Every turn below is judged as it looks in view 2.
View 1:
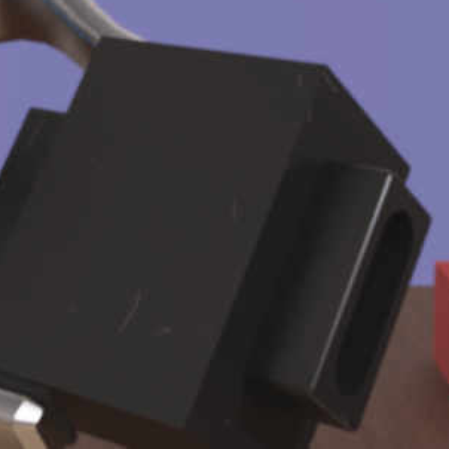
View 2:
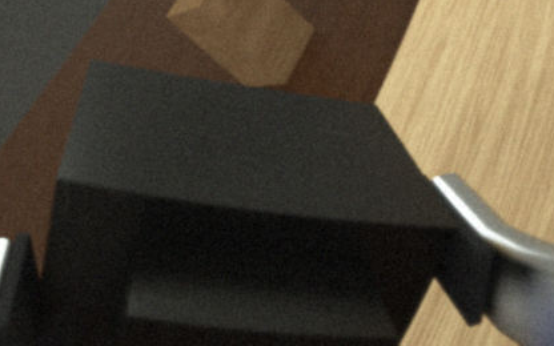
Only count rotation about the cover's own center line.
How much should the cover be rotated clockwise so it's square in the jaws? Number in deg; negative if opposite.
-17
